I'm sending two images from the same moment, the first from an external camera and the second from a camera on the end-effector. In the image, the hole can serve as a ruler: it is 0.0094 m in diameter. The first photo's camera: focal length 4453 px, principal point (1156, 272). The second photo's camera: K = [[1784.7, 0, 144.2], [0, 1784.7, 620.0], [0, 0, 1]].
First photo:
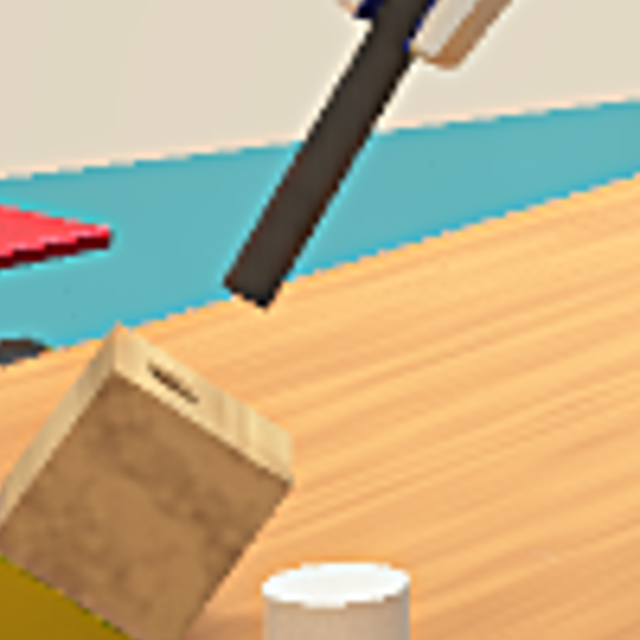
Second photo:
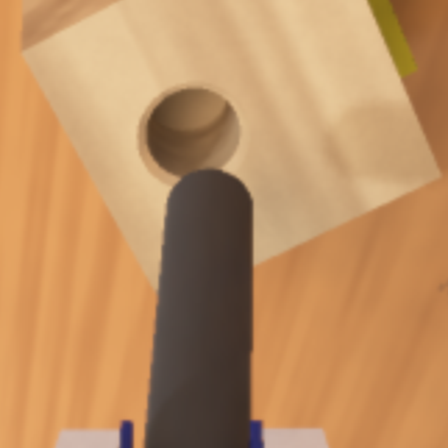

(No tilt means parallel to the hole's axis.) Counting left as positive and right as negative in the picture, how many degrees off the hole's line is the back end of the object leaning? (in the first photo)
6°
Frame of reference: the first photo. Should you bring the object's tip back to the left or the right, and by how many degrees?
The left, 6°
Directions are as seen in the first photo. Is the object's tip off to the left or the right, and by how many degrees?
The right, 6°
